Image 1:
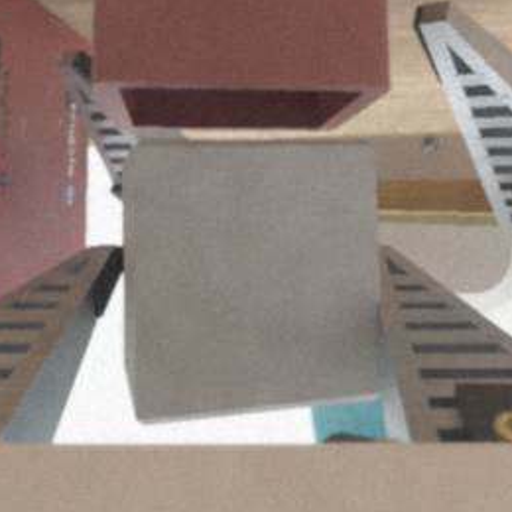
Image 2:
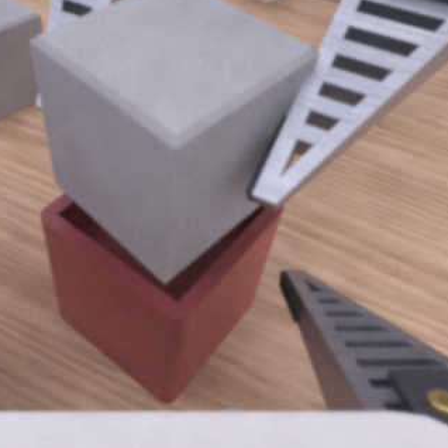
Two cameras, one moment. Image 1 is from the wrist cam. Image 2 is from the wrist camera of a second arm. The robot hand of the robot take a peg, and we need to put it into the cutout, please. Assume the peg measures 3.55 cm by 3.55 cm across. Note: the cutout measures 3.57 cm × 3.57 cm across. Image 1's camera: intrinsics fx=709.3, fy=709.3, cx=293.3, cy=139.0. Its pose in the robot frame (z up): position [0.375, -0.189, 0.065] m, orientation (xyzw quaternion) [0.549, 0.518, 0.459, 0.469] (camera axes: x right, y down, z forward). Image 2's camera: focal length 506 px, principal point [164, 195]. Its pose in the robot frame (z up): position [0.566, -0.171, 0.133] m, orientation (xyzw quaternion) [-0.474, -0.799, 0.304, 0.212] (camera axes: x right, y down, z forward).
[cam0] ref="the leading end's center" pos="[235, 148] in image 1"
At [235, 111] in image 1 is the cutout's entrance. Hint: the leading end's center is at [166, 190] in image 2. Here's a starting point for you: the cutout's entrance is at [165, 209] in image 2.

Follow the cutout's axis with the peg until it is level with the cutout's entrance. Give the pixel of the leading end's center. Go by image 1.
[234, 111]
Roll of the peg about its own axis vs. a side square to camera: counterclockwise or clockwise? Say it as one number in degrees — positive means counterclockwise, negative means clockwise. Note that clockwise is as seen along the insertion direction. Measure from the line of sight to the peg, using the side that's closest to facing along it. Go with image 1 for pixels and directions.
-11
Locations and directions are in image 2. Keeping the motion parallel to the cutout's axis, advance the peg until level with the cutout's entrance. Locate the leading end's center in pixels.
[164, 209]
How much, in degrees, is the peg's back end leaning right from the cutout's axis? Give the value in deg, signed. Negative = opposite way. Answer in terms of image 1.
1
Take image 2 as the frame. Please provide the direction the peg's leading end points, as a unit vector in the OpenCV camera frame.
[-0.04, 0.65, 0.76]
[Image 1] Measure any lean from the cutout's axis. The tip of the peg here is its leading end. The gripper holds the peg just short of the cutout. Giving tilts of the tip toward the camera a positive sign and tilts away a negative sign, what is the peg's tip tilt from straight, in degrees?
+2°
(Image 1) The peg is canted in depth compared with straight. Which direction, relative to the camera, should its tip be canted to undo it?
Away from the camera
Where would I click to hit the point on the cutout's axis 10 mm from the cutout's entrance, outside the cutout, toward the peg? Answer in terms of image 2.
[167, 179]
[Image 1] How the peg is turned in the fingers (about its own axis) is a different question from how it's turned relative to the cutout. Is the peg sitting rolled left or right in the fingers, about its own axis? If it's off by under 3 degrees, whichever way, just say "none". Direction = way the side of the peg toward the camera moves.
Right
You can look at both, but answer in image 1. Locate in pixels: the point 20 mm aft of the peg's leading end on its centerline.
[237, 269]
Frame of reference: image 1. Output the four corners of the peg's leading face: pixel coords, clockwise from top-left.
[141, 139], [363, 138], [301, 155], [128, 157]
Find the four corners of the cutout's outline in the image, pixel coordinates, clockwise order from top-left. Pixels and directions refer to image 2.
[56, 213], [155, 139], [268, 205], [177, 302]
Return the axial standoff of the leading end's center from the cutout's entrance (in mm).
6.3
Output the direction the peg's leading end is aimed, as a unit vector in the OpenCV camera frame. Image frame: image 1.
[-0.03, -1.00, 0.09]
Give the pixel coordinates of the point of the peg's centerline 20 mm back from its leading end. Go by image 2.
[170, 124]
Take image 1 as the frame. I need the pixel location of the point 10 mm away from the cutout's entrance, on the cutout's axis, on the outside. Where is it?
[235, 170]
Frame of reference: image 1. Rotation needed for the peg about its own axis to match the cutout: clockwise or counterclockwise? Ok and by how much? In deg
7 degrees counterclockwise
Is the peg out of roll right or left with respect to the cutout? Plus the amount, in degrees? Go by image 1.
7 degrees right
